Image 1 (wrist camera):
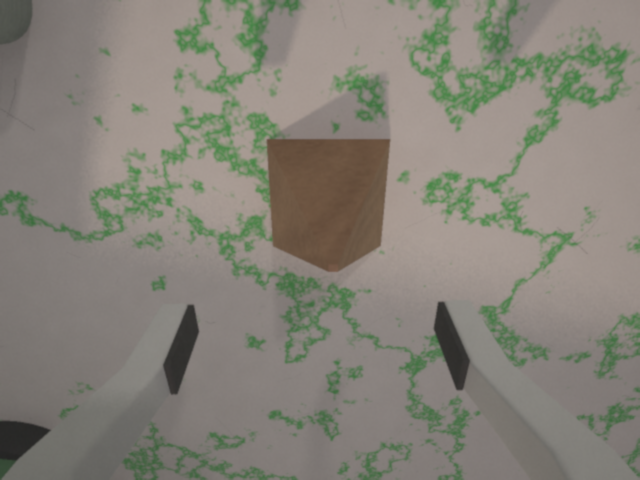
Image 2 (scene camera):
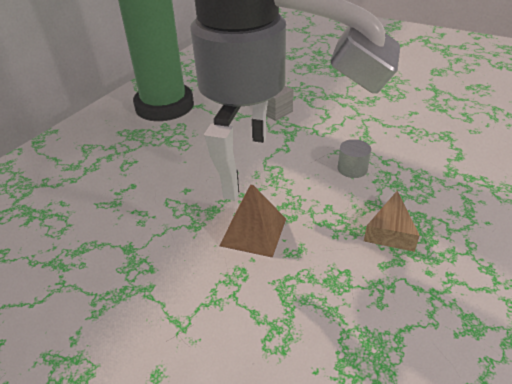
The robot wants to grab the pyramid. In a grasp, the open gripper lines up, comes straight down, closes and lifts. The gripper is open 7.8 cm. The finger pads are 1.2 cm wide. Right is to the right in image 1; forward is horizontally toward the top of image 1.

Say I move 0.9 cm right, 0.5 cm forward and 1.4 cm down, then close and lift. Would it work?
No.

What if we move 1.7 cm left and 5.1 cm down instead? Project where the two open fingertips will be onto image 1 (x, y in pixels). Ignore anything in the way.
(187, 240) and (366, 238)

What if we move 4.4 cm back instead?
(214, 408) and (419, 405)

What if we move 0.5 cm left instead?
(183, 317) and (421, 314)

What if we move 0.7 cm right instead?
(219, 317) and (457, 314)

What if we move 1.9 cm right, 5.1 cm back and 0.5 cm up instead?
(264, 431) and (469, 427)

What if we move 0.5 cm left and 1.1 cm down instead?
(189, 296) and (411, 293)
